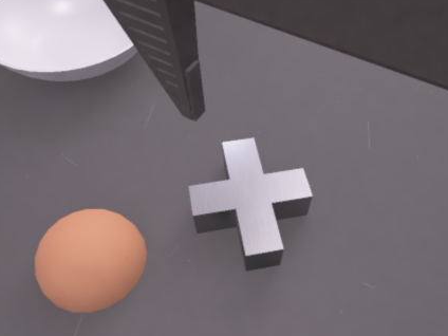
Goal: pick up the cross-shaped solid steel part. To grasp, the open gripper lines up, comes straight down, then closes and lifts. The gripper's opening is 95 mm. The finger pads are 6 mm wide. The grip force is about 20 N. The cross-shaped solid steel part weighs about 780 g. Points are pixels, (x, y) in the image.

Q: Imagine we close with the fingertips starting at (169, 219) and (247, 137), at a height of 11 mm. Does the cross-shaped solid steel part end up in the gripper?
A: No
